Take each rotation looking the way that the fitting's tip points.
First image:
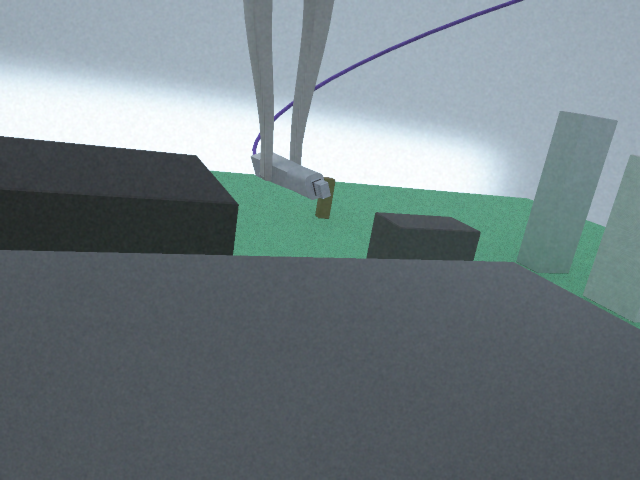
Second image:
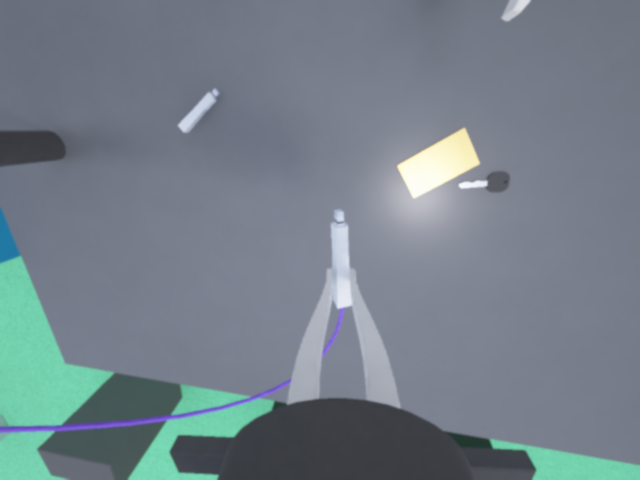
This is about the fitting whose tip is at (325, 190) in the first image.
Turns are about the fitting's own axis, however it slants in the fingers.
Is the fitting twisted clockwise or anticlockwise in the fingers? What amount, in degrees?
18 degrees clockwise
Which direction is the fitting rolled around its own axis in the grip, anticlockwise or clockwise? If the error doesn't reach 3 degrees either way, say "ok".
clockwise
